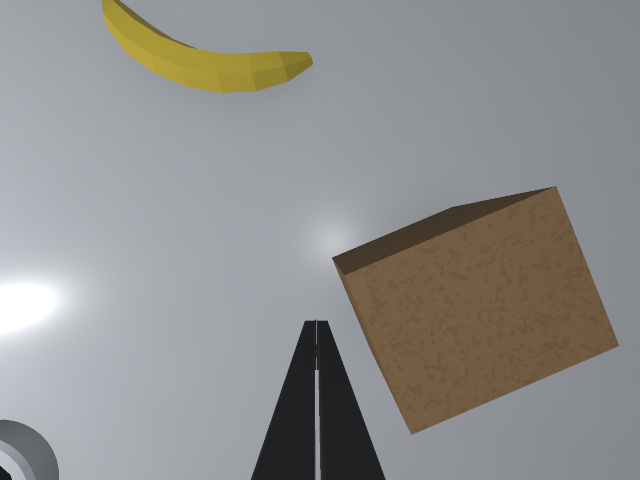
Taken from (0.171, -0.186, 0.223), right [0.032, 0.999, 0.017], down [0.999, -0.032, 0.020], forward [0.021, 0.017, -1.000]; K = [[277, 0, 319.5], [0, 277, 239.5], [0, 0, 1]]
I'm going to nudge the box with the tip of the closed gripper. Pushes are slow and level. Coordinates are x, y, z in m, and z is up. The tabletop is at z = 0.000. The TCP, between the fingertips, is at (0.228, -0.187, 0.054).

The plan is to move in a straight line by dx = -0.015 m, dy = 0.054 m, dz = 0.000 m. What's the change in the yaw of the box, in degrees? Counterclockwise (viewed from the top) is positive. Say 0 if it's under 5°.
0

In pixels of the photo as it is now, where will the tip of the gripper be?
(402, 301)
